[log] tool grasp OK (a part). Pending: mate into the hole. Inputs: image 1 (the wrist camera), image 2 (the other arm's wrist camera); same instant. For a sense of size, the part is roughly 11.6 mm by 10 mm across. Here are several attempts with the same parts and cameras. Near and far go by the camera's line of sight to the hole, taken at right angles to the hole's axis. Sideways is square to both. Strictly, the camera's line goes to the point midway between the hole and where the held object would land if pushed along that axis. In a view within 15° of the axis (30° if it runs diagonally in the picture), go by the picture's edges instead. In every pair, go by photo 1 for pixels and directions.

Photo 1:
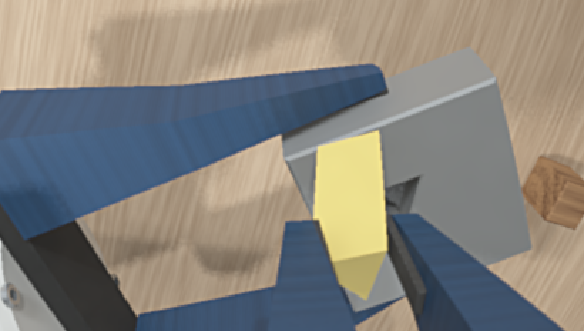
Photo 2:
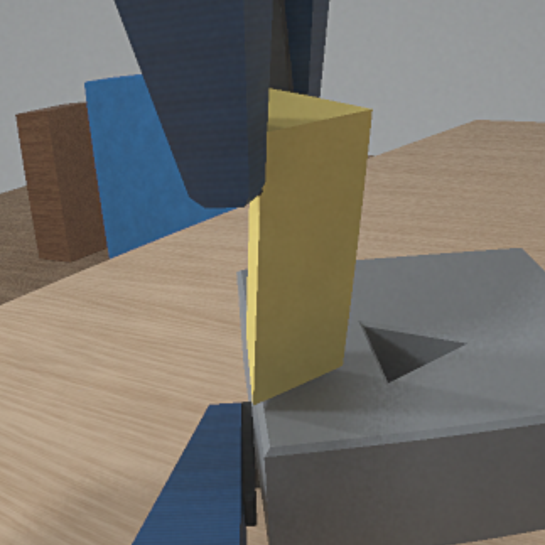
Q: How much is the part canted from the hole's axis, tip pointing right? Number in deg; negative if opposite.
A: 9
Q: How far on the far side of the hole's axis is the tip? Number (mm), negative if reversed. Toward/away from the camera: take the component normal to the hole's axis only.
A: -15
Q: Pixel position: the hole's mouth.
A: (395, 203)

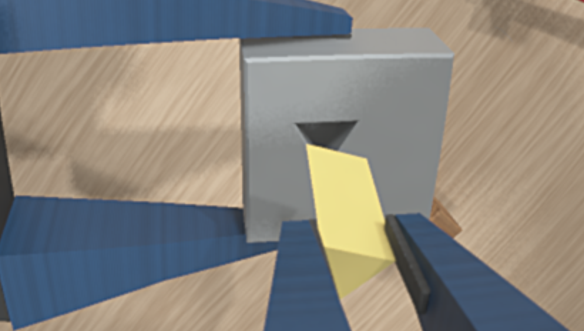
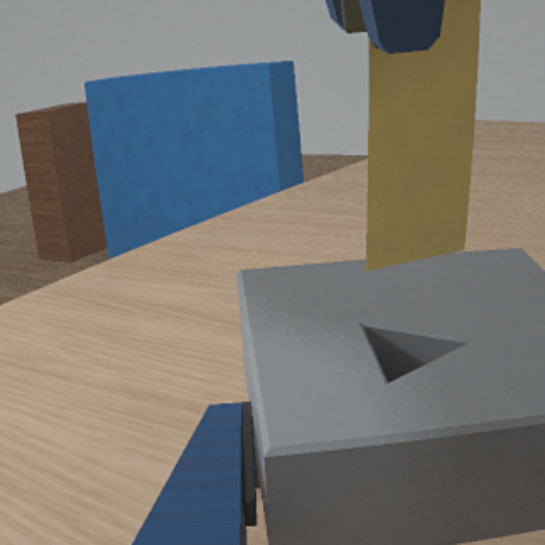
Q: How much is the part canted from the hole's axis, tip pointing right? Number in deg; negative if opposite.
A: 4
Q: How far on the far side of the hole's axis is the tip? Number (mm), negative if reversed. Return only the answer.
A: -2
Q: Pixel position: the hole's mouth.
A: (326, 139)

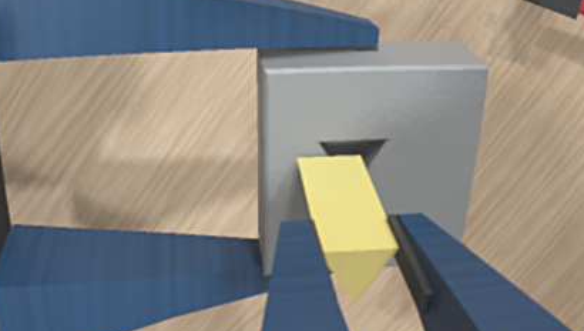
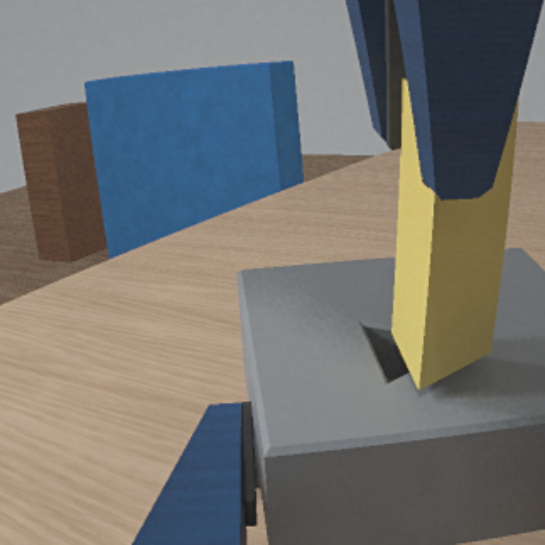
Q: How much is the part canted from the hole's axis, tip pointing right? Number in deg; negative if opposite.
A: 2
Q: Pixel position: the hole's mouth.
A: (352, 160)

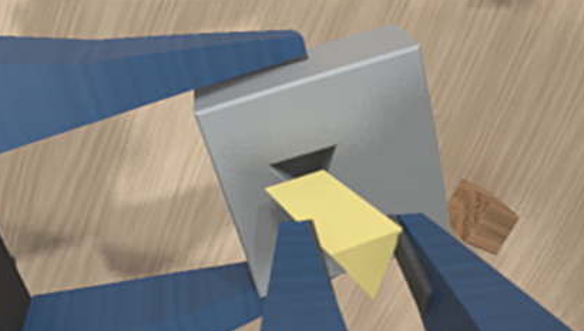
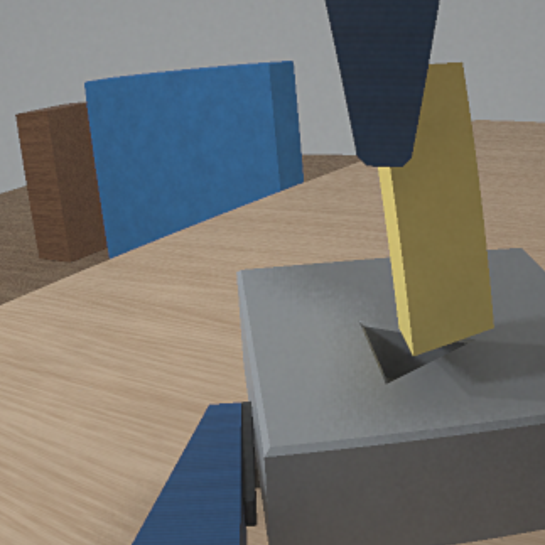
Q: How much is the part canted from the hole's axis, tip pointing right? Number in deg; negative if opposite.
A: -15
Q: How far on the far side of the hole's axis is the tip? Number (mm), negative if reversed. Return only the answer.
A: 2
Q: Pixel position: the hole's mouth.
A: (308, 173)
